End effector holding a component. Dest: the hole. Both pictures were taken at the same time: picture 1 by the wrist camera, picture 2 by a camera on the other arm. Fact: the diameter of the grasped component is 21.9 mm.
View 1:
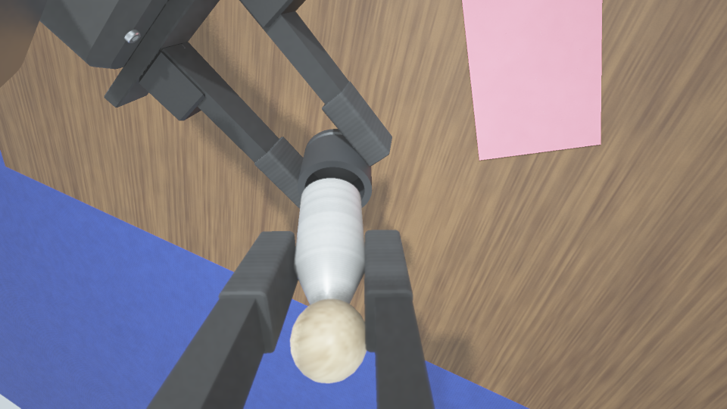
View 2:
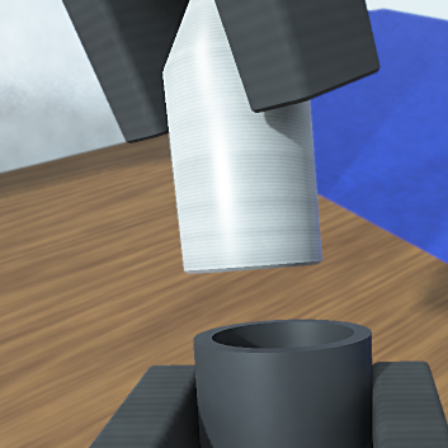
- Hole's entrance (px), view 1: (334, 190)
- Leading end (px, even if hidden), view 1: (331, 199)
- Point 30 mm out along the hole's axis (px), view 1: (329, 250)
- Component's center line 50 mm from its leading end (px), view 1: (329, 335)
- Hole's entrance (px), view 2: (284, 333)
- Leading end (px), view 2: (255, 268)
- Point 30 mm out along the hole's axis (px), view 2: (277, 154)
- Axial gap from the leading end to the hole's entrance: 12 mm
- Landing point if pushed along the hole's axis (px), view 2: (258, 339)
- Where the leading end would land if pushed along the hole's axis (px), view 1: (333, 179)

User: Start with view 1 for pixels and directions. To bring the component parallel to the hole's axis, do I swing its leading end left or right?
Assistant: Right

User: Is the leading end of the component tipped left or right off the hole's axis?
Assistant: Left

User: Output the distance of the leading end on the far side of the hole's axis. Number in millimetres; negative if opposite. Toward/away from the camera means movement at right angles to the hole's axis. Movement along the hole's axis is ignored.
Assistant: -6

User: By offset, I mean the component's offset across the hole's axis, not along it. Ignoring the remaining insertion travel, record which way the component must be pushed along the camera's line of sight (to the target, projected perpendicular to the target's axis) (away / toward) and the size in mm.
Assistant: Away, 6 mm

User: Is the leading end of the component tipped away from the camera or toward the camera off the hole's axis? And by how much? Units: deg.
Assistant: Away, 1°

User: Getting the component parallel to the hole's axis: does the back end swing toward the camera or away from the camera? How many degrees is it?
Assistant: Away, 1°

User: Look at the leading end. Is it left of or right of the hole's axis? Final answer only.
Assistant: Left

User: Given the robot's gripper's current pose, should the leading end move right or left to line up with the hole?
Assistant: Right
